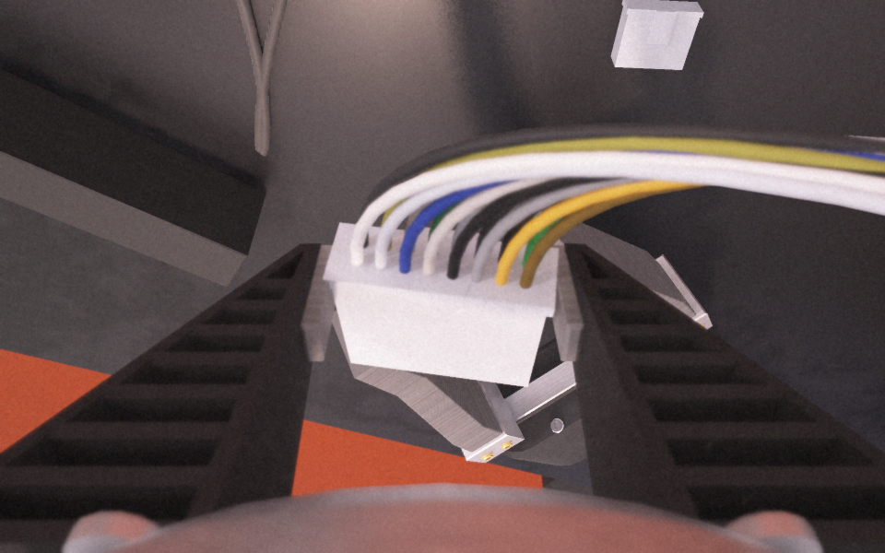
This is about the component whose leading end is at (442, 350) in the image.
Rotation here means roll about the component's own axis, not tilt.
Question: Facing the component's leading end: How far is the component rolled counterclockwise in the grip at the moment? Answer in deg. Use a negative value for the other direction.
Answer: 9
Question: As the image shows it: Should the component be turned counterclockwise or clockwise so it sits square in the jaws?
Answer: Counterclockwise
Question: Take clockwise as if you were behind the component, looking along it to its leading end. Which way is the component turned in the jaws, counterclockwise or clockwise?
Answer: Clockwise
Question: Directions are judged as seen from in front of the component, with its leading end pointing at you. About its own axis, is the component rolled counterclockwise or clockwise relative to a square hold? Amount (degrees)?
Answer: 9 deg counterclockwise
